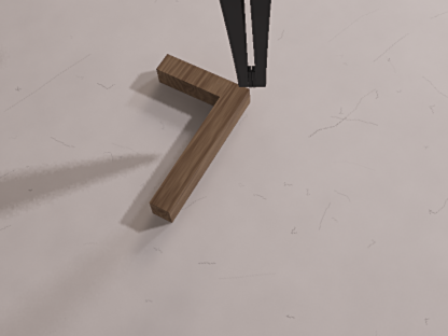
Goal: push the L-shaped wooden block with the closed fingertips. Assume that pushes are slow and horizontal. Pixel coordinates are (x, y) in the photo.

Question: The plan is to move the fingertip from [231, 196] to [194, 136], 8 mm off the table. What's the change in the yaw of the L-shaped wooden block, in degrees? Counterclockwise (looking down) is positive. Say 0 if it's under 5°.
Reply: -17
